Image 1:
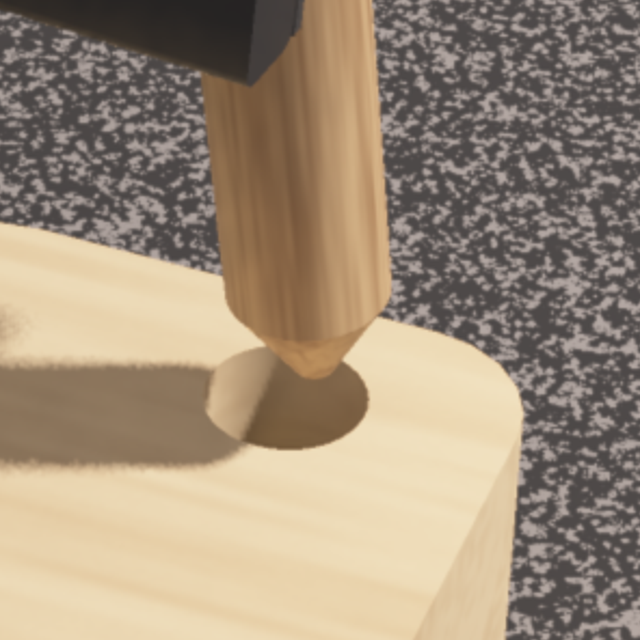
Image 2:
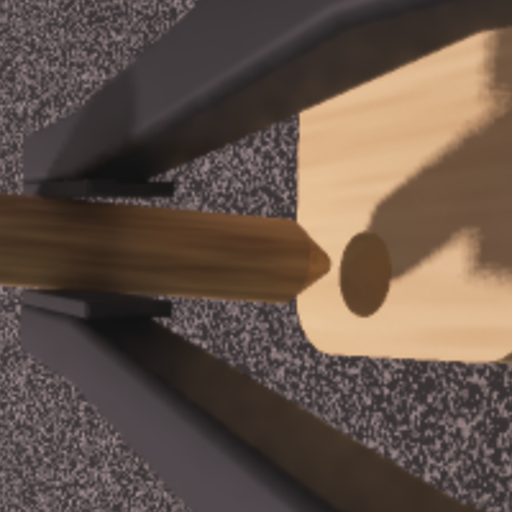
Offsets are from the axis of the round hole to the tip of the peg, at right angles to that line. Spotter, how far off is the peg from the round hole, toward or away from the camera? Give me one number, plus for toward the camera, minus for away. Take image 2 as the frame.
-2.8 mm
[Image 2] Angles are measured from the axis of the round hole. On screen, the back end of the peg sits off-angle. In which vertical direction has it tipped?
Up
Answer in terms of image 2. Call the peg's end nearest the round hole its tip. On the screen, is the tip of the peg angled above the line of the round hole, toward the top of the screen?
No
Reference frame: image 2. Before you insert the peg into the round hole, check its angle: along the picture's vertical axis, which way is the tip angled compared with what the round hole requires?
Down
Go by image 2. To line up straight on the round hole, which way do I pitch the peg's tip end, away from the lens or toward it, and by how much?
Toward the lens, 4.9°
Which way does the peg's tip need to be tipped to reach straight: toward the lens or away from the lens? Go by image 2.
Toward the lens, by 4.9°.
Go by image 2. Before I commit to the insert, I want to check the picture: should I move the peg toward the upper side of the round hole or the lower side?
Move it toward the lower side in the picture.
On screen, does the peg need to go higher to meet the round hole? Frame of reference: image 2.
No
